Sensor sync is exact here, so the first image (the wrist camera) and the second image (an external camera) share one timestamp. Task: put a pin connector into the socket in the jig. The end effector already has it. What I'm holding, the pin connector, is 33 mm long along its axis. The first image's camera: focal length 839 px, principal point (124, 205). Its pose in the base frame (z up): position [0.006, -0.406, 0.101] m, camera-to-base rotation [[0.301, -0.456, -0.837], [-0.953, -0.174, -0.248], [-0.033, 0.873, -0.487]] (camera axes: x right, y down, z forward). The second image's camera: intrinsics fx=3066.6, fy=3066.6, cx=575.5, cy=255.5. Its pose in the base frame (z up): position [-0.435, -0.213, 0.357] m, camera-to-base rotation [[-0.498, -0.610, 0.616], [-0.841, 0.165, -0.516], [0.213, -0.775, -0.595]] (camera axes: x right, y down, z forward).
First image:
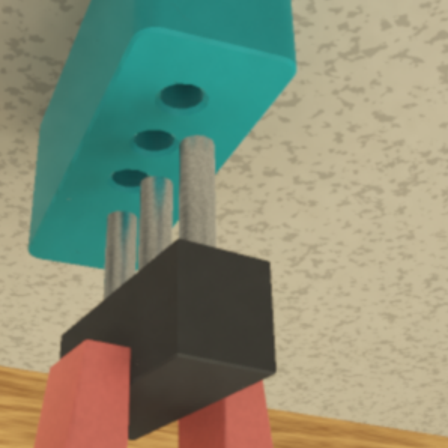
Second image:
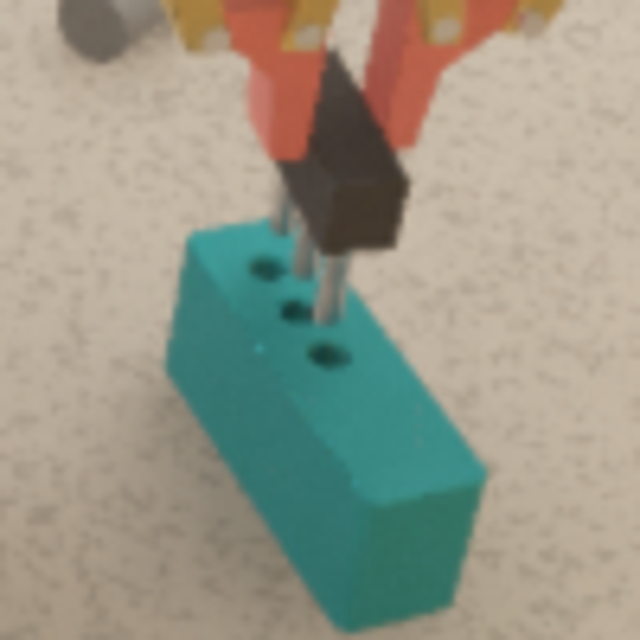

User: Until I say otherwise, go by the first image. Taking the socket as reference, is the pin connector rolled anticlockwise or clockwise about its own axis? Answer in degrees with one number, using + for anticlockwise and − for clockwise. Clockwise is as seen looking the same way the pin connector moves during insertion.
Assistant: -8
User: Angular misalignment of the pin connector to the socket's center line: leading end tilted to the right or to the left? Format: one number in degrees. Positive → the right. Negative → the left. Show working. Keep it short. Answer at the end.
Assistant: Leading end at (156, 184)
30 mm back along its center line: (153, 381)
If it were straight, that would be at (153, 381)
The difference has a component of 0.0 px to the left
At about 7.63 px/mm, that's 0.0 / 7.63 = 0.0 mm
Its tail end leans asin(0.0 / 30) = 0° that way
So: 0
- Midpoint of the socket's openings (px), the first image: (154, 143)
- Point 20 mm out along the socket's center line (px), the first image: (151, 261)
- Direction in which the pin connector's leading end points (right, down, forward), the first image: [0.03, -0.87, 0.49]
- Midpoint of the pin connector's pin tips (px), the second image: (303, 271)
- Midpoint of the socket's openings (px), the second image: (297, 310)
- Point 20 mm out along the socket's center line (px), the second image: (317, 218)
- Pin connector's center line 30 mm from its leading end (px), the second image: (333, 129)
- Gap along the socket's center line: 7.7 mm
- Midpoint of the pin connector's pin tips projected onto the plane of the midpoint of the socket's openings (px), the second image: (296, 306)
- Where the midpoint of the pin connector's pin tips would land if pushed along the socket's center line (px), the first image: (157, 140)
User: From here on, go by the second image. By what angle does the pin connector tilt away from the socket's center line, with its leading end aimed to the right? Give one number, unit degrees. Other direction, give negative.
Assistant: 0
